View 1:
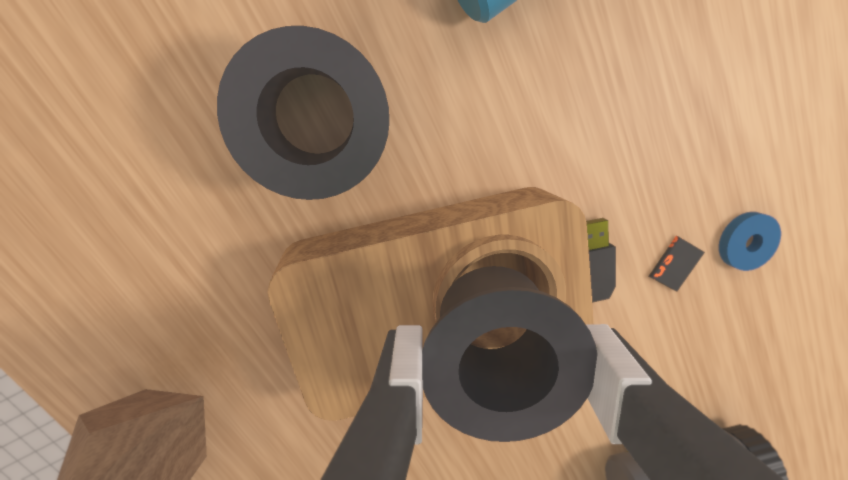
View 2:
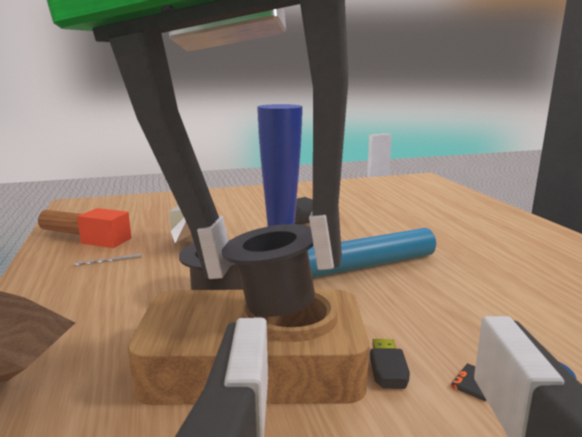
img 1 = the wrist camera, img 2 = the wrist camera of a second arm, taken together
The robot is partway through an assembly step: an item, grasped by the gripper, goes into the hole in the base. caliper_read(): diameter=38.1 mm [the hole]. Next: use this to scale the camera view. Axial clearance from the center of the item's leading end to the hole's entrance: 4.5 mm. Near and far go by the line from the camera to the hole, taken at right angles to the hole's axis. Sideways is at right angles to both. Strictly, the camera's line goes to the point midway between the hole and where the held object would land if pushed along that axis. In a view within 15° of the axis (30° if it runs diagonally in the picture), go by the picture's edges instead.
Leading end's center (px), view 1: (491, 314)
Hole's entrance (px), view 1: (502, 304)
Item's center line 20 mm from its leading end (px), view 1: (501, 345)
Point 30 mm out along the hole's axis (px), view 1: (535, 349)
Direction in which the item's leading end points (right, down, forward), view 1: [0.01, -0.31, 0.95]
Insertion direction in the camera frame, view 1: [-0.16, -0.30, 0.94]
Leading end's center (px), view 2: (280, 299)
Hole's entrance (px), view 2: (291, 306)
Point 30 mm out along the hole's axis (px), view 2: (291, 253)
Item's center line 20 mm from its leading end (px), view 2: (274, 264)
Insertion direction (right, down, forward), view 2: [0.01, 0.95, 0.32]
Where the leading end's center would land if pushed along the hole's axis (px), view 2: (280, 306)
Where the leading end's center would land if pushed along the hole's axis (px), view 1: (488, 308)
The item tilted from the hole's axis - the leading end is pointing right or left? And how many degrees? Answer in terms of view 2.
9.5° right
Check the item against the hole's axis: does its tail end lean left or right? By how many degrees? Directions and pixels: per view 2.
9.5° left
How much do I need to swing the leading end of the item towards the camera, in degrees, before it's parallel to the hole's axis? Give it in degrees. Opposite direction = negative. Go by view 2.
-1.3
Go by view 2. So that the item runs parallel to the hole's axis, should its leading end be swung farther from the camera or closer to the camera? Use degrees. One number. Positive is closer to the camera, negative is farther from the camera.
-1.3
